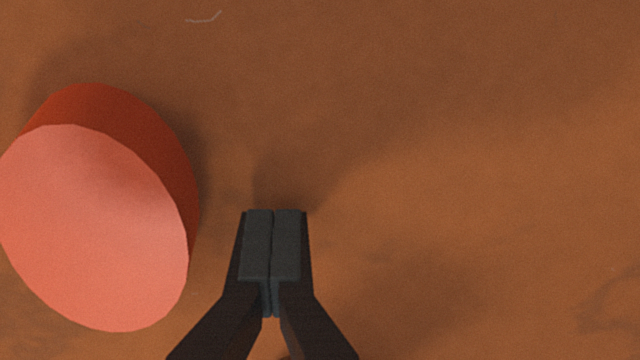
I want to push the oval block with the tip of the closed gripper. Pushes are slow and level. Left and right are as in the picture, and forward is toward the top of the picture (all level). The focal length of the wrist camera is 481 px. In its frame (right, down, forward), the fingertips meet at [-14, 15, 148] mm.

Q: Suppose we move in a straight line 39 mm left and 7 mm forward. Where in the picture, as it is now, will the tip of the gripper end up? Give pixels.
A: [141, 215]

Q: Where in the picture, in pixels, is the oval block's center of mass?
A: [106, 225]

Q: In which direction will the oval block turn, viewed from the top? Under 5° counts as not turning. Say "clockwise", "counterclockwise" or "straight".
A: counterclockwise
